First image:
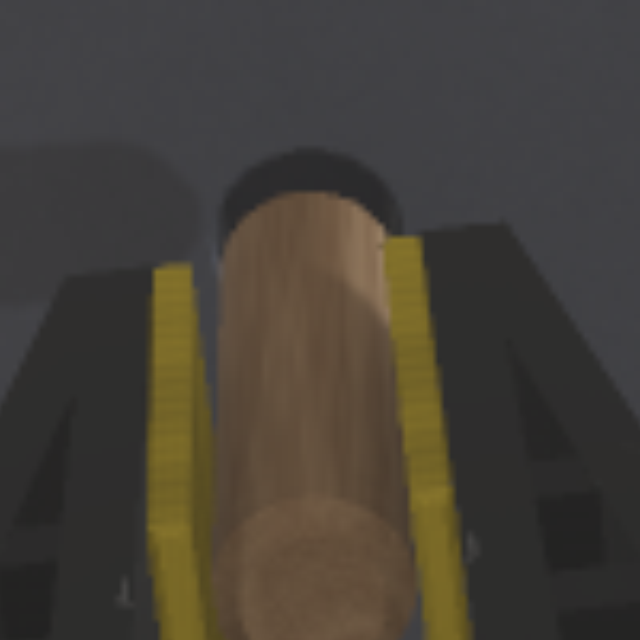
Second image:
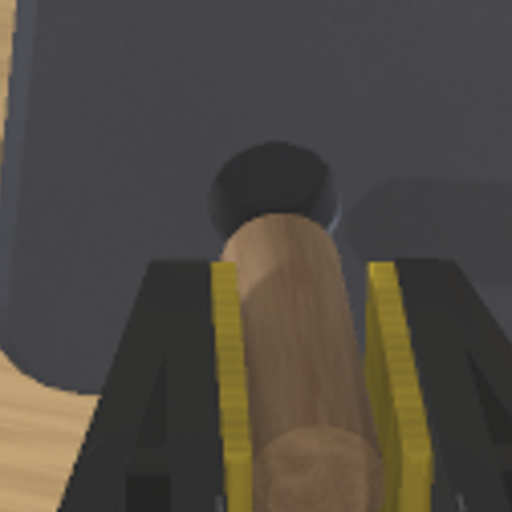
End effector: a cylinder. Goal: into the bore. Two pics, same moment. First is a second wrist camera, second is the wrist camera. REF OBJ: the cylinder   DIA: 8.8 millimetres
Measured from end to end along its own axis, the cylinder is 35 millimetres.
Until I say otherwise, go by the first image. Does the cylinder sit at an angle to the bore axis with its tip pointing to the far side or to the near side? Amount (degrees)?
1 degree to the near side
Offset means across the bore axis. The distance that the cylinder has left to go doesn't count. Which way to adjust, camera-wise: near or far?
Far.
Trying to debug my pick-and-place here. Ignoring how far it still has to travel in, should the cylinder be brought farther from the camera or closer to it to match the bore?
Farther
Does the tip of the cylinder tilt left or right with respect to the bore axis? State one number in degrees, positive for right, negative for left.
1
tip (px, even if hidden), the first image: [308, 262]
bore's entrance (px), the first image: [307, 238]
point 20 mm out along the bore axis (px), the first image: [317, 406]
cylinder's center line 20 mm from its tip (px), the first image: [311, 444]
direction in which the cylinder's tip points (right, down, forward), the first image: [-0.06, -0.26, 0.96]
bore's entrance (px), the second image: [275, 202]
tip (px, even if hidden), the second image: [278, 260]
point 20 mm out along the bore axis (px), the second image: [289, 321]
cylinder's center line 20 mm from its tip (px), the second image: [299, 385]
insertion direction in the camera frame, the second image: [-0.01, -0.47, 0.88]
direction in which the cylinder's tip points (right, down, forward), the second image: [-0.03, -0.46, 0.89]
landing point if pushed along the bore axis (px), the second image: [274, 221]
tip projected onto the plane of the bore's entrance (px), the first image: [305, 209]
